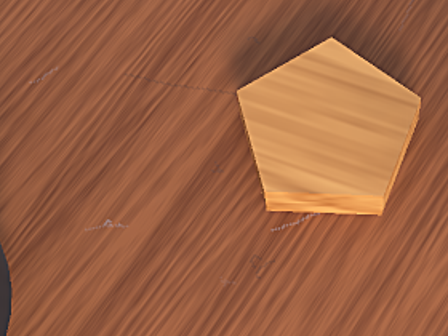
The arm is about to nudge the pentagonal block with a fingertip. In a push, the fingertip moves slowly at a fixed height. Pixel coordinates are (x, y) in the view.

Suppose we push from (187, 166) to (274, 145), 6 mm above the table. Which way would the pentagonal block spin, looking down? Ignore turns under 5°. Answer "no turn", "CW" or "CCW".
no turn
